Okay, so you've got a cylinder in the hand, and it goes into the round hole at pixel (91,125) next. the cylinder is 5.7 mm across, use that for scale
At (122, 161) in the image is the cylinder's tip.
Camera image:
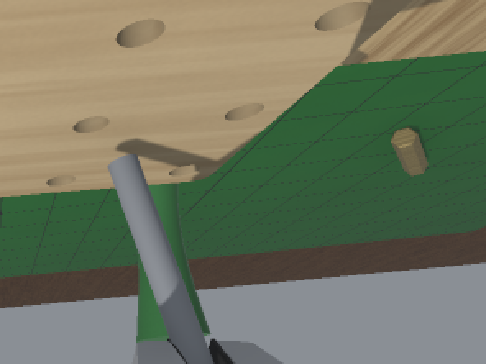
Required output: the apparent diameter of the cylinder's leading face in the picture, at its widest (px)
32 px
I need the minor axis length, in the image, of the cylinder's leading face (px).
8 px
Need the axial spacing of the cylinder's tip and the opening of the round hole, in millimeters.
4 mm
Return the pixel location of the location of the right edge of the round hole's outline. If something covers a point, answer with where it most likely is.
(109, 121)
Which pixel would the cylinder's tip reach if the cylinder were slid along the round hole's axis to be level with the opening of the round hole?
(119, 141)
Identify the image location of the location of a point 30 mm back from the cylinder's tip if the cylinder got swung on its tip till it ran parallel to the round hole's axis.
(142, 312)
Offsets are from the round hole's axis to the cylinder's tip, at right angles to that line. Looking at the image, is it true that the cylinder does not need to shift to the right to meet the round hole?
Yes
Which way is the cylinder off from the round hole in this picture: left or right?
right
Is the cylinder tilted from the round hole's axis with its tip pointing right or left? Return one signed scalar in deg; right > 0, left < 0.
-11
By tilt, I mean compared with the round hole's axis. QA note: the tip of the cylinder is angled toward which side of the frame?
Left
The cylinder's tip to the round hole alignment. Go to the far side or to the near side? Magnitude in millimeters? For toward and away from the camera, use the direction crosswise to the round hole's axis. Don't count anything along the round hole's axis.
near side, 10 mm
